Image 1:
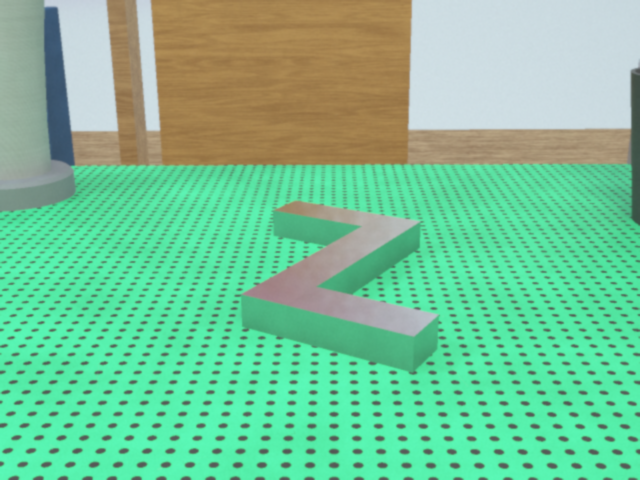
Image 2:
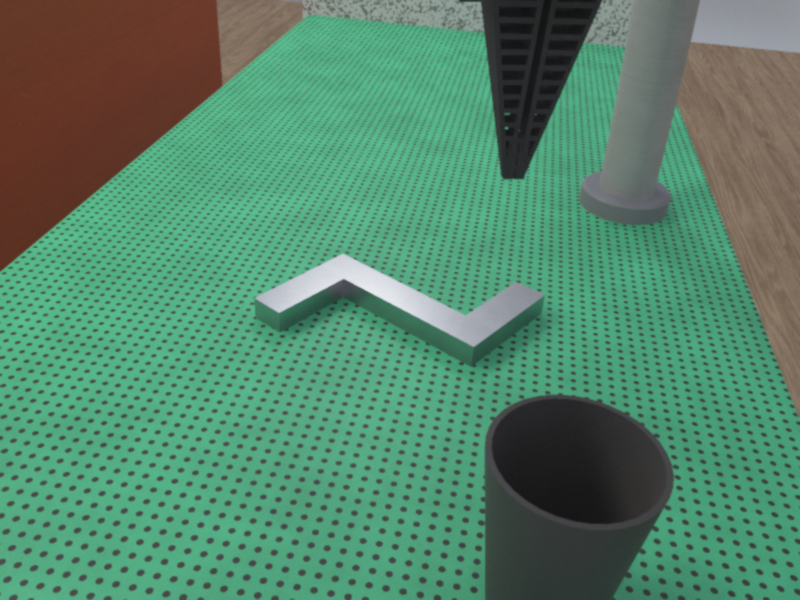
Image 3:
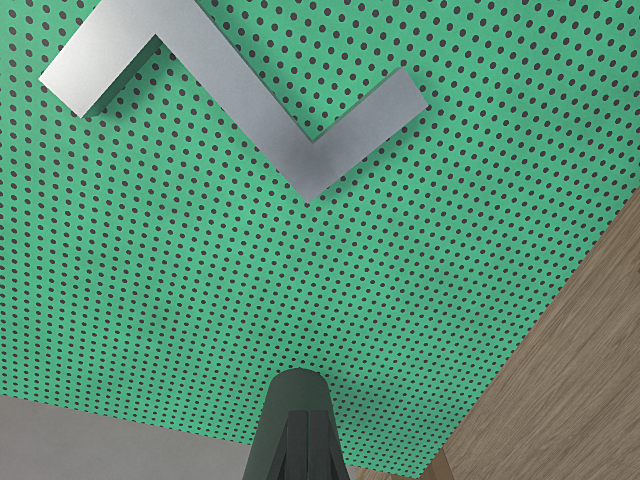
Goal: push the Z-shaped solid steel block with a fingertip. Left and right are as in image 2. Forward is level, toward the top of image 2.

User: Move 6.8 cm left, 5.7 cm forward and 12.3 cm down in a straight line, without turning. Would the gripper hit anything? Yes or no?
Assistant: No
